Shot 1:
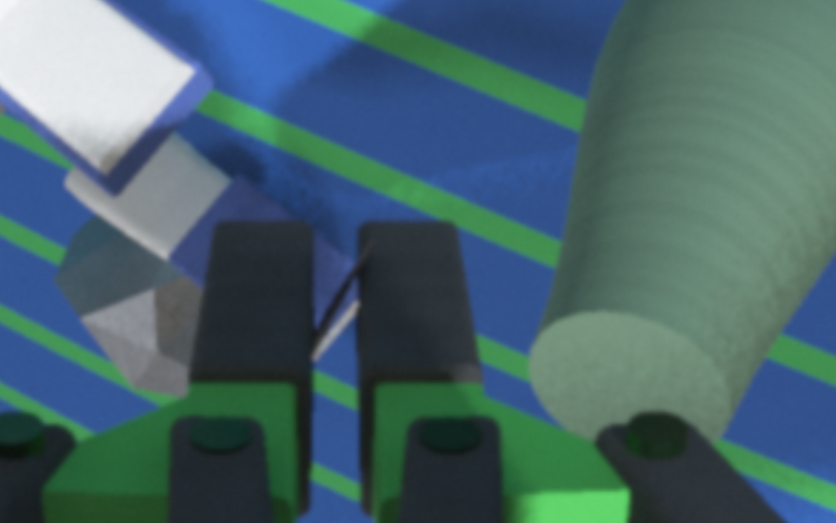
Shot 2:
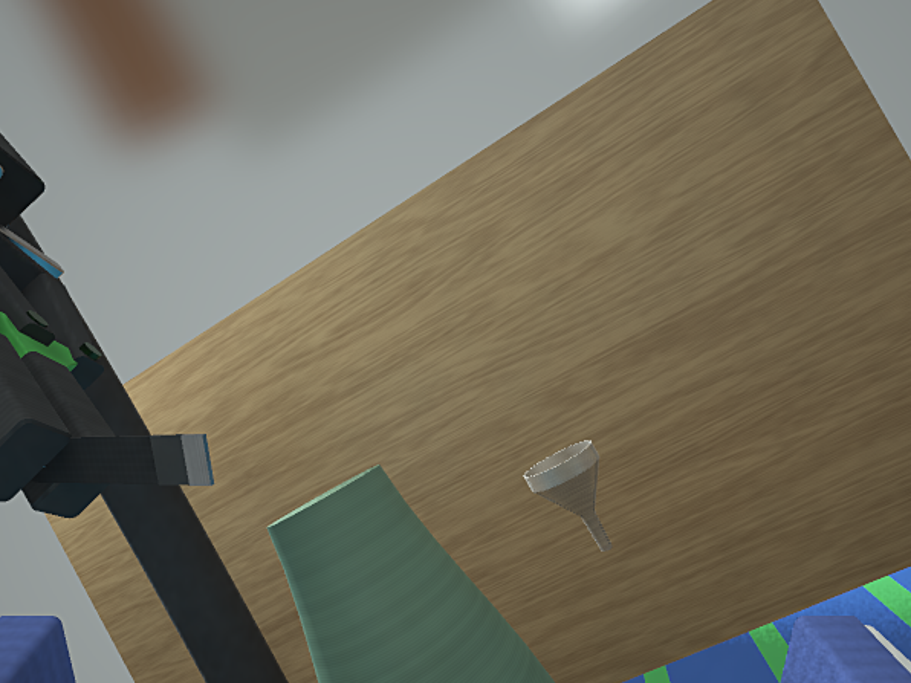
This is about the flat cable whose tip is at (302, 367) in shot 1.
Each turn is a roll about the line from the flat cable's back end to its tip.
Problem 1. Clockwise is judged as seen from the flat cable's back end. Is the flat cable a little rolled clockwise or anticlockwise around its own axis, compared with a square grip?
Clockwise
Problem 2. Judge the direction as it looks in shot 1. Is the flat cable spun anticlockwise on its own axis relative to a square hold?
No
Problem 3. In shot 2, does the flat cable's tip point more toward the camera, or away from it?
Toward
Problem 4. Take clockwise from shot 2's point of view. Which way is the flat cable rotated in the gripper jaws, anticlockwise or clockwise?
Anticlockwise
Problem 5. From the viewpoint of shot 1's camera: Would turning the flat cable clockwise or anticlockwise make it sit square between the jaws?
Anticlockwise
